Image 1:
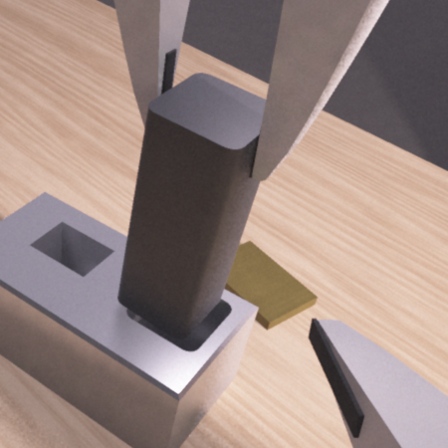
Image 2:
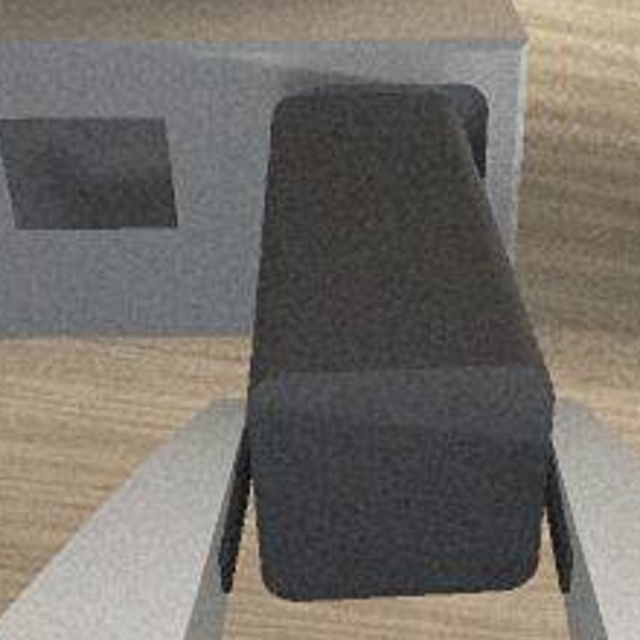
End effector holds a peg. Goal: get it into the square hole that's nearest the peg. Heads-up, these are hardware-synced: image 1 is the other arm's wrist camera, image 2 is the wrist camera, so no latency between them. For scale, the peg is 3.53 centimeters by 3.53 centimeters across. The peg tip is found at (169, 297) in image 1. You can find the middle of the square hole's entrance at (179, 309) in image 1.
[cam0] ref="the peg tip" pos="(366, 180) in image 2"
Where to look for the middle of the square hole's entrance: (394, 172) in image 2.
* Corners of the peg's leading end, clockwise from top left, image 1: (113, 299), (159, 257), (224, 295), (181, 343)
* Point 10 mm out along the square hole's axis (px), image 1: (183, 293)
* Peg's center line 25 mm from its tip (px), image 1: (179, 256)
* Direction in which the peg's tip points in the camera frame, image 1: [-0.10, 0.69, 0.72]
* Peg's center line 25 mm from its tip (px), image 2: (372, 237)
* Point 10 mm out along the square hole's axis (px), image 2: (396, 192)
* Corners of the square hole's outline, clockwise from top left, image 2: (299, 84), (489, 83), (481, 252), (308, 254)
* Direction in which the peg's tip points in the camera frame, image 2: [-0.07, -0.52, 0.85]
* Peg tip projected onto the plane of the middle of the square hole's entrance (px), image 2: (366, 173)
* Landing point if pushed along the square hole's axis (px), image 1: (168, 303)

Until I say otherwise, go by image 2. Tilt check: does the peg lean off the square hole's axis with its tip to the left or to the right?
Left

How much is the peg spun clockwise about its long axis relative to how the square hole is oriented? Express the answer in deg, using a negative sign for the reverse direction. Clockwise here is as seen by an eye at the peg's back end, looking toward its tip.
0

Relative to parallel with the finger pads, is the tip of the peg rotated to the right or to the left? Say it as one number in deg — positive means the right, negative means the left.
-4

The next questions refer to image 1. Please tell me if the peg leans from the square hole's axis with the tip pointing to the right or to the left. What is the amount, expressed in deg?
Left, 2°
